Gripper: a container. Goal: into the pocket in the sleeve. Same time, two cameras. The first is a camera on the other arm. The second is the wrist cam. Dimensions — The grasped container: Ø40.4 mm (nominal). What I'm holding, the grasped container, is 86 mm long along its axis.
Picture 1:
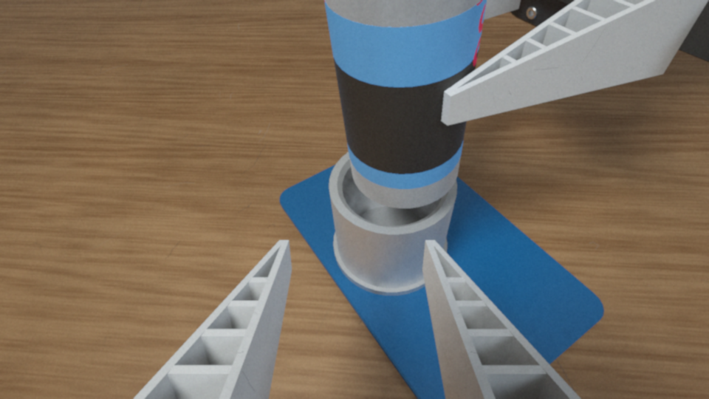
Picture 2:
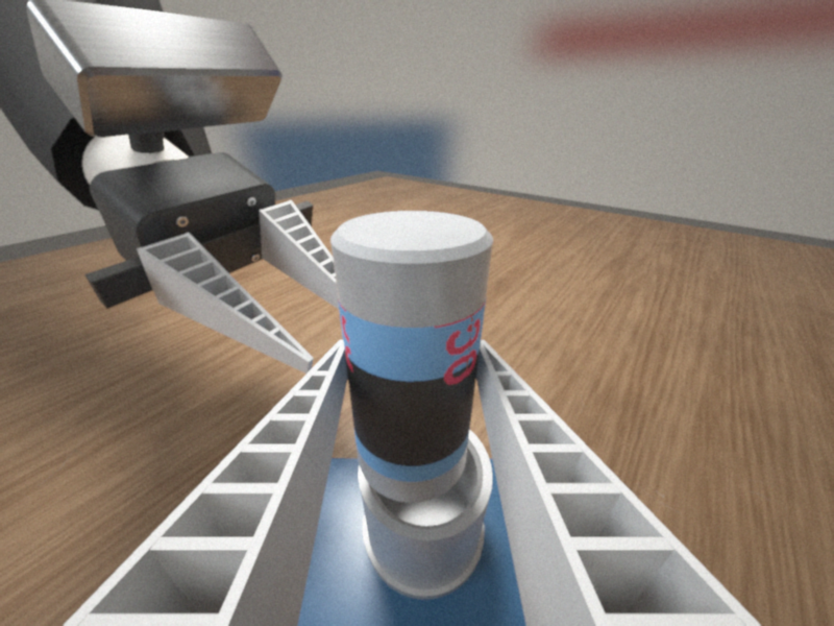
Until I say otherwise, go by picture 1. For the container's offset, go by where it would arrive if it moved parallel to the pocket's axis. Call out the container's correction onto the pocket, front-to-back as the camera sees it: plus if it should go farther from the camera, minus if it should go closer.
+3.1 mm
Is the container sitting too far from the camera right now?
No
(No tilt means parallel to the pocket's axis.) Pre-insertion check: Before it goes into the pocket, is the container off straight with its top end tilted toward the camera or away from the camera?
Its top end is tilted 2° toward the camera.
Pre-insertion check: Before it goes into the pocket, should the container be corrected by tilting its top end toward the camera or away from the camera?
Its top end should be tilted 2° away from the camera.
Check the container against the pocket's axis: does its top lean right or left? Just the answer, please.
left
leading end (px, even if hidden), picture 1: (404, 169)
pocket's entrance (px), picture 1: (392, 181)
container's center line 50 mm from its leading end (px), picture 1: (404, 52)
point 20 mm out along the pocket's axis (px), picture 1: (393, 146)
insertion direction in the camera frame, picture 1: [0.04, 0.63, 0.78]
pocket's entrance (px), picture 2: (425, 465)
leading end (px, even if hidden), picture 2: (411, 452)
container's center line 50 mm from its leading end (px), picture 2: (411, 343)
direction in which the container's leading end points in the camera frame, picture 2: [0.00, 0.87, 0.48]
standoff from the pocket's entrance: 10.9 mm
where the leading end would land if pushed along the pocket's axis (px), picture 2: (412, 468)
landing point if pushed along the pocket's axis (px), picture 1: (402, 188)
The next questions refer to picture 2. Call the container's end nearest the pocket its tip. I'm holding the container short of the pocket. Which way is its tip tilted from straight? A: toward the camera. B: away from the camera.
A
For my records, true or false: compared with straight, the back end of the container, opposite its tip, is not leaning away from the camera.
False
